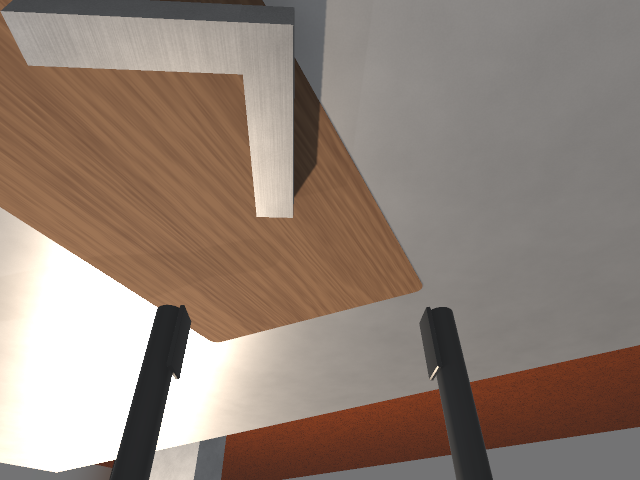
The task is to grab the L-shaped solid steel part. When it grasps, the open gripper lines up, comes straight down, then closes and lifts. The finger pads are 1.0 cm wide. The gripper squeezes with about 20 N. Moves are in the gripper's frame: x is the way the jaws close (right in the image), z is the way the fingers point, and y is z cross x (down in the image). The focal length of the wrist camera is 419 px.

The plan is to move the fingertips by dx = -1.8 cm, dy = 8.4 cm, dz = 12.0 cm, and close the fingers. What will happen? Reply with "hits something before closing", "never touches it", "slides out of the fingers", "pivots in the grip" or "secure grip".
never touches it

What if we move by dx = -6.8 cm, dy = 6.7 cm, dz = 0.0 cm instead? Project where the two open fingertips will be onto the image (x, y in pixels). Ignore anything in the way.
[62, 389] and [234, 390]

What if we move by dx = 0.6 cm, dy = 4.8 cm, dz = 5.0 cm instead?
[242, 272] and [395, 273]

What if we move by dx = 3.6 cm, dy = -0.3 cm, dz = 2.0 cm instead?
[304, 258] and [518, 260]

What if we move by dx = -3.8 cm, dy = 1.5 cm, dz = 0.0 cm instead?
[83, 334] and [302, 335]
